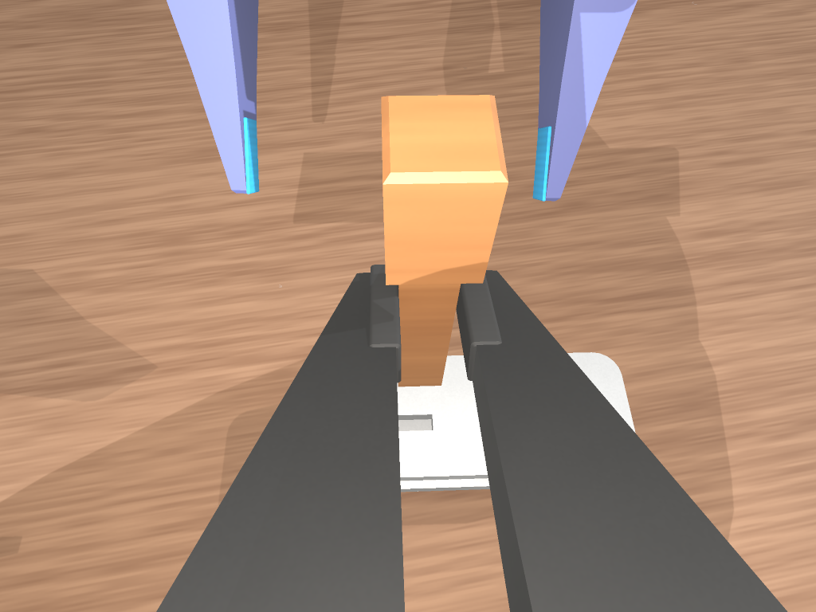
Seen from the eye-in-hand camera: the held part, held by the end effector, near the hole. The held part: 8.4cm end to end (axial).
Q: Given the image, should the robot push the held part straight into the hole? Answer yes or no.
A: Yes. It's lined up and straight, so guide it straight in.
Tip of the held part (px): [419, 377]
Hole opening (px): [414, 422]
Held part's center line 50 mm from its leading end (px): [429, 273]
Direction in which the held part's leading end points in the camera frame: [-0.02, 0.49, 0.87]
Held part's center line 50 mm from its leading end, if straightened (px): [430, 273]
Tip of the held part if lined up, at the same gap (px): [418, 377]
